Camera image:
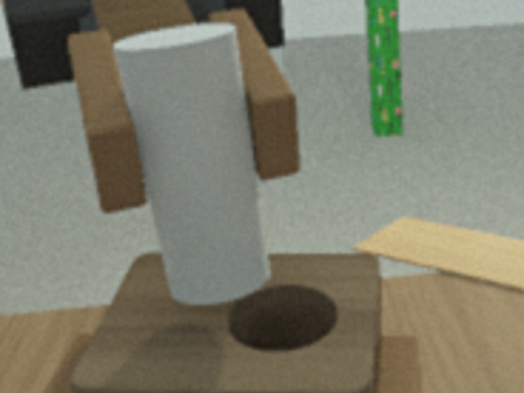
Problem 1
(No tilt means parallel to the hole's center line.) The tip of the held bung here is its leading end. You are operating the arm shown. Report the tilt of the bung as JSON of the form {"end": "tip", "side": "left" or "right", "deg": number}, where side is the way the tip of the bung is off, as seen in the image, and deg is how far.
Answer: {"end": "tip", "side": "right", "deg": 4}
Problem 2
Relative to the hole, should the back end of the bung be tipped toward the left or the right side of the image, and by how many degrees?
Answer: Toward the right side, 4 degrees
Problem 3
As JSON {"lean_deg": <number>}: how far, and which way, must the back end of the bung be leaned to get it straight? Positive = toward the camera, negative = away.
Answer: {"lean_deg": 10}
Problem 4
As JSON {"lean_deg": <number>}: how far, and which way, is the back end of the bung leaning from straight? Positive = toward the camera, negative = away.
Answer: {"lean_deg": -10}
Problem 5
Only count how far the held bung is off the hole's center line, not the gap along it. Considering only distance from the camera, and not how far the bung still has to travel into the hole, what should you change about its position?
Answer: Move it closer to the camera
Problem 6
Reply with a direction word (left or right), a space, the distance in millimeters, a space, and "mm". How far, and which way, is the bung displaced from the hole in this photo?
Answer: left 8.5 mm
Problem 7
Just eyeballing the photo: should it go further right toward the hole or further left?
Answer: It should go further right.
